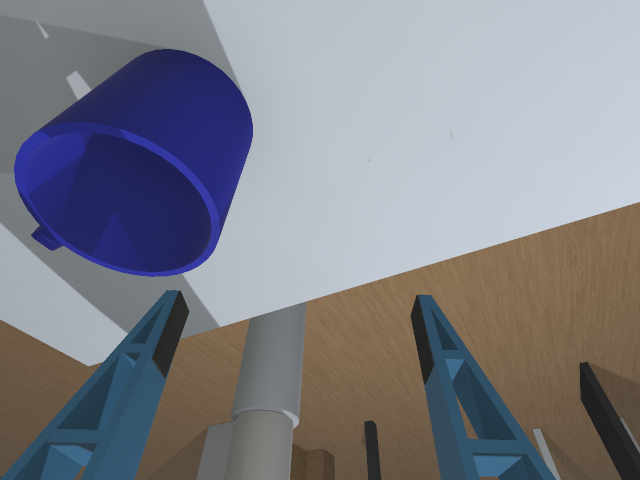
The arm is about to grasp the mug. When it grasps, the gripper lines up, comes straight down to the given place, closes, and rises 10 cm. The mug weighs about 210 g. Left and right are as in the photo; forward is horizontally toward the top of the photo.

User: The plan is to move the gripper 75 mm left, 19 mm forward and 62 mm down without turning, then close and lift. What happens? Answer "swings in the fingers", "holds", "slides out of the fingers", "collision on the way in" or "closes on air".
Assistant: holds
